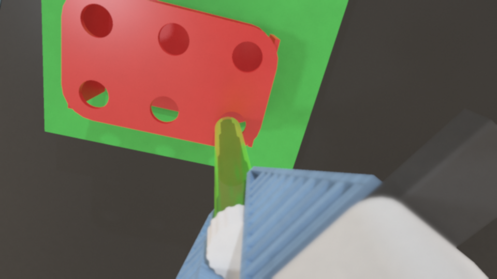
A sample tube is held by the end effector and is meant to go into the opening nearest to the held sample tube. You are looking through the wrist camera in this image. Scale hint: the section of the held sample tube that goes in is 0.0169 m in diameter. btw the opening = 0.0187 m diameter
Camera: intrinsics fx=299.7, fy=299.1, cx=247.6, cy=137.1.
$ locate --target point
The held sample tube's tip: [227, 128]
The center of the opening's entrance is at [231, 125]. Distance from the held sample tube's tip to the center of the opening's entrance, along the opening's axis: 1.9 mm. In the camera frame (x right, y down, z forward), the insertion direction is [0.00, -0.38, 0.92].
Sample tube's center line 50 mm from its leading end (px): [231, 158]
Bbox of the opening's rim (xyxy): [217, 111, 245, 137]
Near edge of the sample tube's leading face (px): [229, 117]
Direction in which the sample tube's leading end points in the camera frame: [-0.10, -0.33, 0.94]
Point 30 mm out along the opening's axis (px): [229, 143]
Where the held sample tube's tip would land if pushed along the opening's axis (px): [227, 127]
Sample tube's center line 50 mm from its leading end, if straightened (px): [221, 163]

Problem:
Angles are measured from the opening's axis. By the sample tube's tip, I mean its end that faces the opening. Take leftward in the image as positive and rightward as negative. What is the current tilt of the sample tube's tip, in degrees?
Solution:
5°

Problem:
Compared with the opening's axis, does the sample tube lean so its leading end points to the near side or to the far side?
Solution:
Far side

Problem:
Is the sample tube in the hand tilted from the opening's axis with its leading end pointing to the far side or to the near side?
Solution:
Far side

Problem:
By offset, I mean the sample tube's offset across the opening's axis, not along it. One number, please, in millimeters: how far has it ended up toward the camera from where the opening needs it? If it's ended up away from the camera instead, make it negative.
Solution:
-2.4 mm
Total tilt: 6°
